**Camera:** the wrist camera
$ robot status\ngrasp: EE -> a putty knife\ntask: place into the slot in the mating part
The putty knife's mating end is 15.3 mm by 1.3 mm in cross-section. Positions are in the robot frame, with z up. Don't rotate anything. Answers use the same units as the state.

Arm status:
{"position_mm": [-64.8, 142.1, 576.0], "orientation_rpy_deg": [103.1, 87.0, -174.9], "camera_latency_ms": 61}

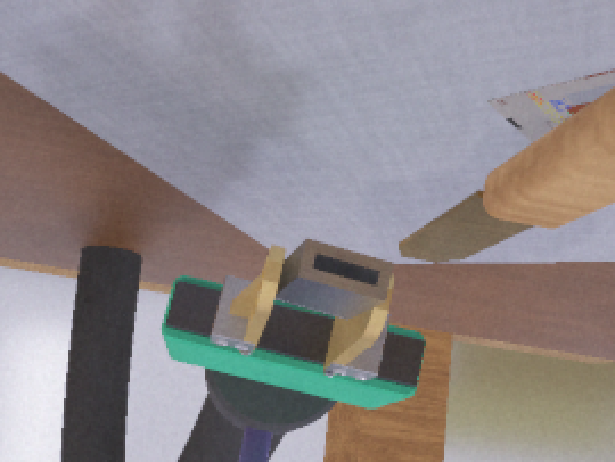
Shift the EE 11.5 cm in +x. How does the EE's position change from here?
[115.0, 0.0, 0.0]
